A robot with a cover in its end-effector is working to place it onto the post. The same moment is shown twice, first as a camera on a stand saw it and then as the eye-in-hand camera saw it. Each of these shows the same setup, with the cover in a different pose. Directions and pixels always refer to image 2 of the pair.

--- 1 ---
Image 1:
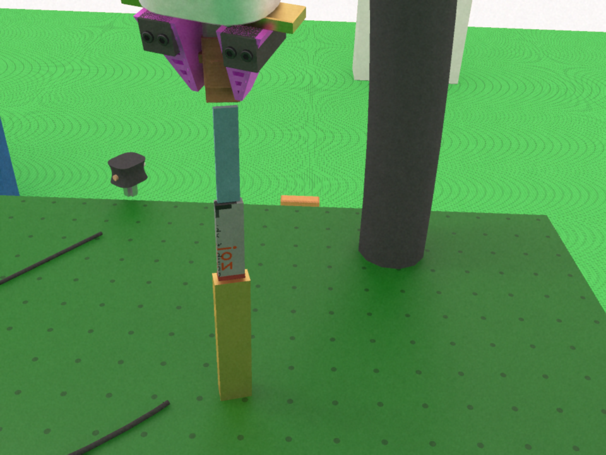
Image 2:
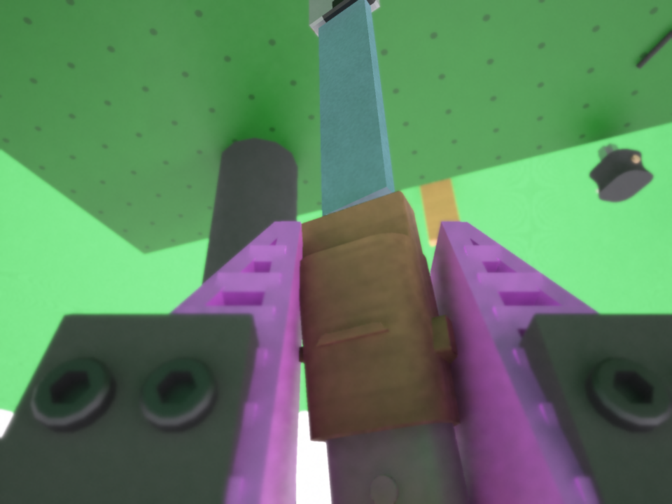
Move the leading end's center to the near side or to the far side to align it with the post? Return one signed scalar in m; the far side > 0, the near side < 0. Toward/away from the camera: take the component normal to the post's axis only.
0.0030
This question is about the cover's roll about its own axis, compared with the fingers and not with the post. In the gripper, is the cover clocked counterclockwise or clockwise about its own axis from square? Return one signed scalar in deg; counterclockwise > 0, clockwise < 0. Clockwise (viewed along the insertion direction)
24.7
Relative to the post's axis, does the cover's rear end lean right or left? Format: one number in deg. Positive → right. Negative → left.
3.7
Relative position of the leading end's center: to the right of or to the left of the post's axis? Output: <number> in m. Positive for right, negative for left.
-0.0004
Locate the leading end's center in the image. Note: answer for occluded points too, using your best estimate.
[356, 217]
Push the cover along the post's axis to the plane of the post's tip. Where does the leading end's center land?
[354, 195]

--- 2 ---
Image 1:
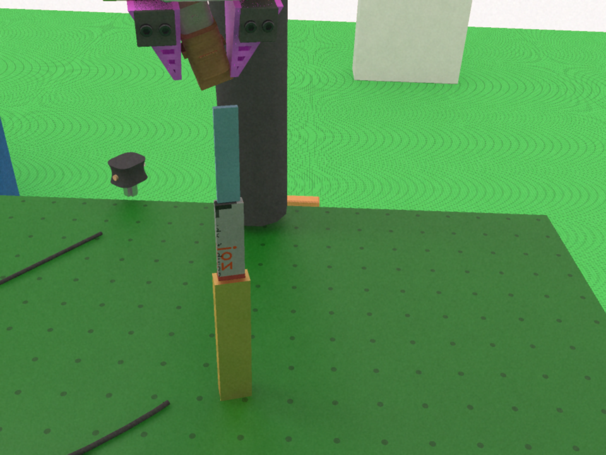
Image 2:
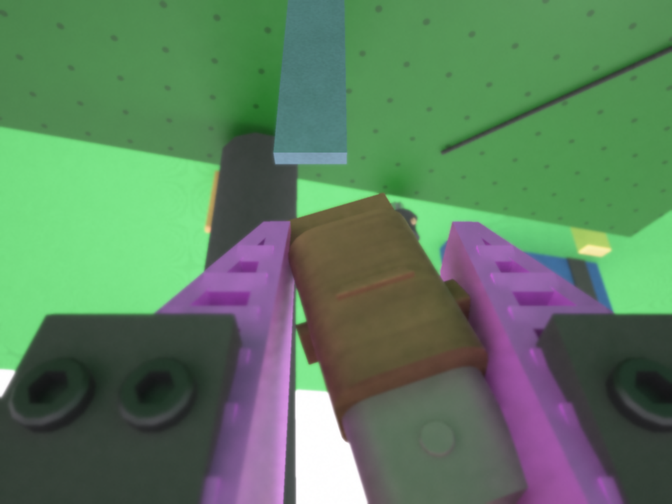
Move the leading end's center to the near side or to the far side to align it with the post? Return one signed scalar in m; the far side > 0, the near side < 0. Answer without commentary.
0.0003
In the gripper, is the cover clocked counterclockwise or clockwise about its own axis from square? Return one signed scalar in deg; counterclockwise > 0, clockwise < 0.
8.3
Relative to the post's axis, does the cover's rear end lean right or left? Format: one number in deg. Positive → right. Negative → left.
15.2
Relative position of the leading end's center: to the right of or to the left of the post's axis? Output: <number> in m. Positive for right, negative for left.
0.0045
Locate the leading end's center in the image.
[335, 223]
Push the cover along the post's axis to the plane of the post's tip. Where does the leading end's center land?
[335, 158]
